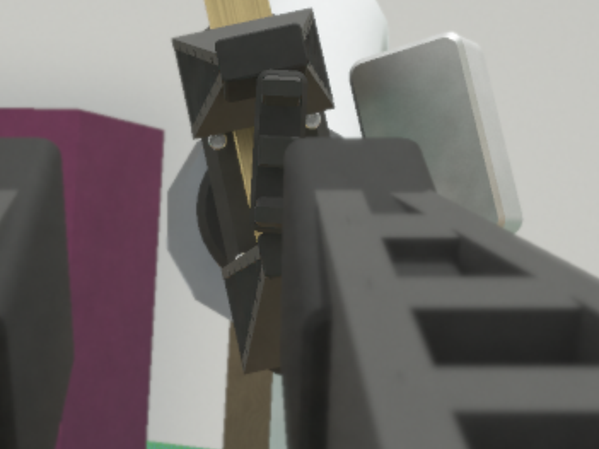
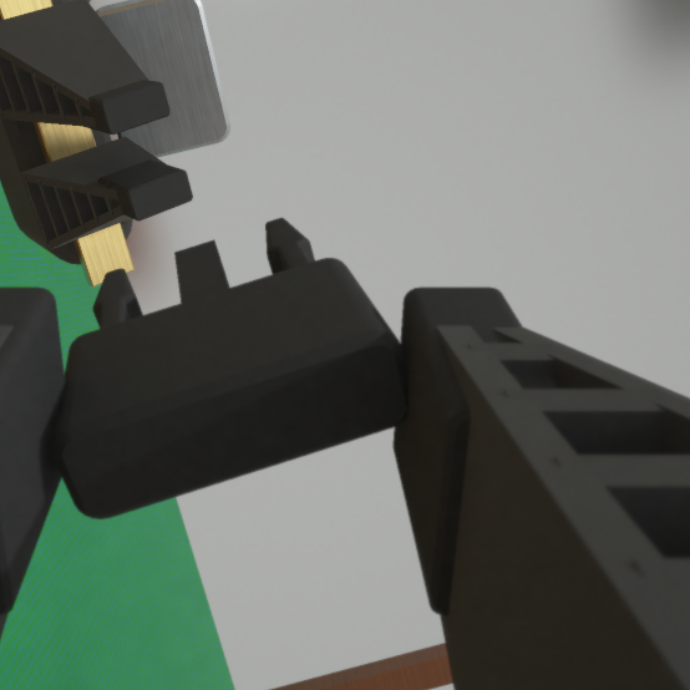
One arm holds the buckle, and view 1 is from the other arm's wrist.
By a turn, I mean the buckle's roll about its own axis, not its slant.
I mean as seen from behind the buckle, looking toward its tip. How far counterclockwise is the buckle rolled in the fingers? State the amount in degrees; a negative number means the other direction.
16

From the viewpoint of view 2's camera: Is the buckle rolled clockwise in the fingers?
no

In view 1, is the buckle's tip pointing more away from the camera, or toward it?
toward

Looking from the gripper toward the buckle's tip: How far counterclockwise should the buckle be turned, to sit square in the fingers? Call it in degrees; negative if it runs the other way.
-16
